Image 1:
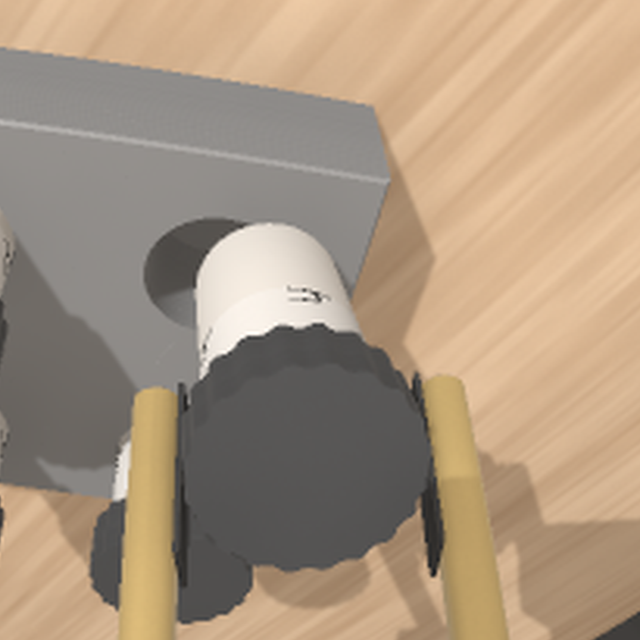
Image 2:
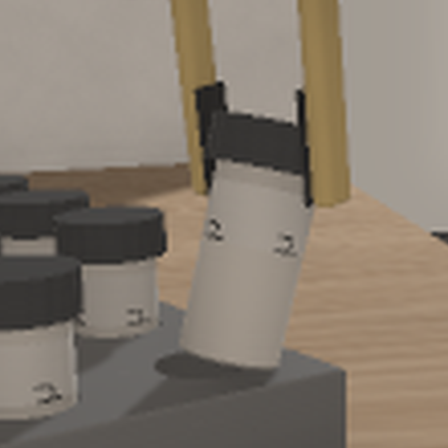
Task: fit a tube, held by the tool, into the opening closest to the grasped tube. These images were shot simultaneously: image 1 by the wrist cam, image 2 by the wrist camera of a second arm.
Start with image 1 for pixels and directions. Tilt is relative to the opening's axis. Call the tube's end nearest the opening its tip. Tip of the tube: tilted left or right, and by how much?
Left by 4°
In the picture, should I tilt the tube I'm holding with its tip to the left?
No
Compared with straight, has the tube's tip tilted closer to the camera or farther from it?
Farther from the camera.
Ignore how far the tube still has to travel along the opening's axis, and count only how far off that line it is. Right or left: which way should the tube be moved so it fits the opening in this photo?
left
